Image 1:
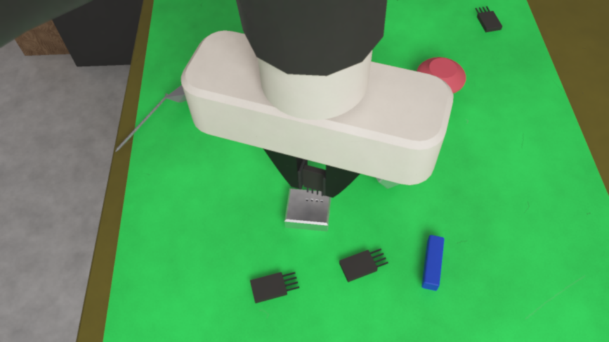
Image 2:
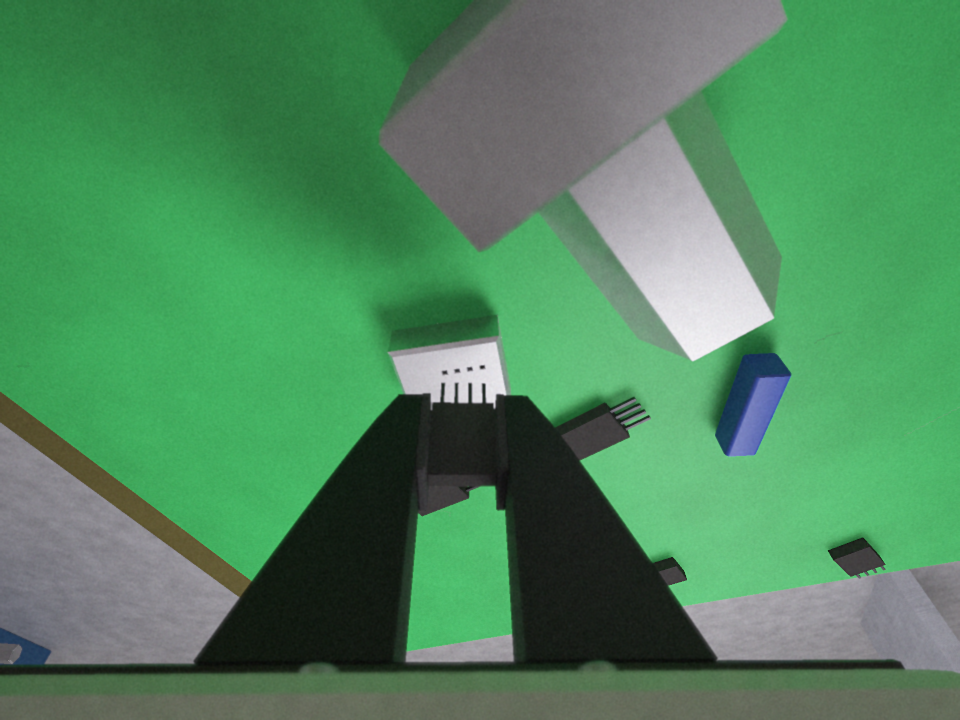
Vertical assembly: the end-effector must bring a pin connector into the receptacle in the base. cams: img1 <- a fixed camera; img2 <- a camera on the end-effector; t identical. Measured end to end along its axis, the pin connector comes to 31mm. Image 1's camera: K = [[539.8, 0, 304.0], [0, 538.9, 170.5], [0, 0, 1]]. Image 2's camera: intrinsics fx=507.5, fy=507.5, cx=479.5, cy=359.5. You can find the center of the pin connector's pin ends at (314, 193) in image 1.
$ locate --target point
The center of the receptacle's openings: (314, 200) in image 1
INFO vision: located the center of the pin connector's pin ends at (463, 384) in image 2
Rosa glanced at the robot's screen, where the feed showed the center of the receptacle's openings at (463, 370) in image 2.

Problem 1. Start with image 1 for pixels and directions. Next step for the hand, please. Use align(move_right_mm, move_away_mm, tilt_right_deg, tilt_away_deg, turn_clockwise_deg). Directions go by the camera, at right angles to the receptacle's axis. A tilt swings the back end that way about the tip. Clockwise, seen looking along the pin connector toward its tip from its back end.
align(-0.5, -1.4, 0, 0, -12)
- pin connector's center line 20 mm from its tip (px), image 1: (314, 178)
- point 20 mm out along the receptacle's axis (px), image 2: (462, 424)
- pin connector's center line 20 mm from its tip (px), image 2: (462, 442)
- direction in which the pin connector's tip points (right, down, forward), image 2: [-0.02, -0.64, 0.77]
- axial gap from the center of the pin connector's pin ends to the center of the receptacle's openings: 7.2 mm
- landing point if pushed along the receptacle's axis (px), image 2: (463, 366)
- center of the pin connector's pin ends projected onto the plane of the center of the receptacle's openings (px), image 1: (315, 198)
